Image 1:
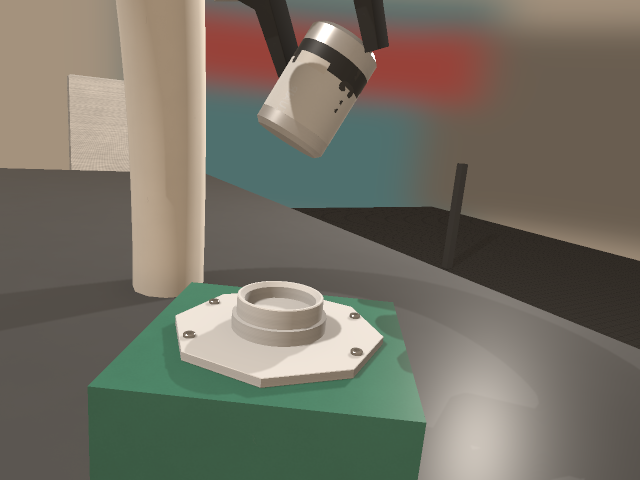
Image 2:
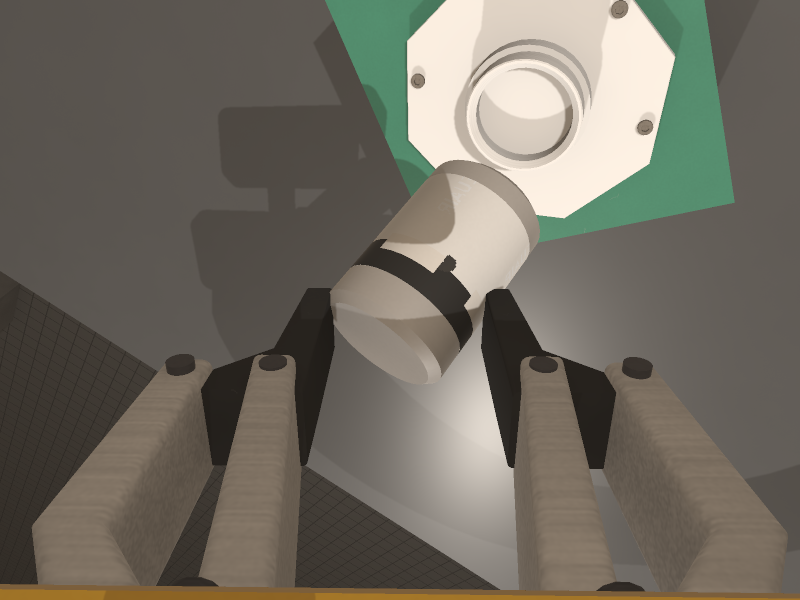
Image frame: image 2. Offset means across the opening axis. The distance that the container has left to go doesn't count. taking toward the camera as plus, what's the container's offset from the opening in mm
+4.5 mm

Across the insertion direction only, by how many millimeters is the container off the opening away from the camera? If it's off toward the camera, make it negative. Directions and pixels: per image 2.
-4.5 mm

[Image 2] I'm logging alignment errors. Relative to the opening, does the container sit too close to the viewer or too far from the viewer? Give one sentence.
It sits too close to the viewer.

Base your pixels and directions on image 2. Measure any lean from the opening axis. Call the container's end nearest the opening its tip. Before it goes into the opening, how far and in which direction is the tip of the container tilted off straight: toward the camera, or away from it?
24° toward the camera

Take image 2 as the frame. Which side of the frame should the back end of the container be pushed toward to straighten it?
Right
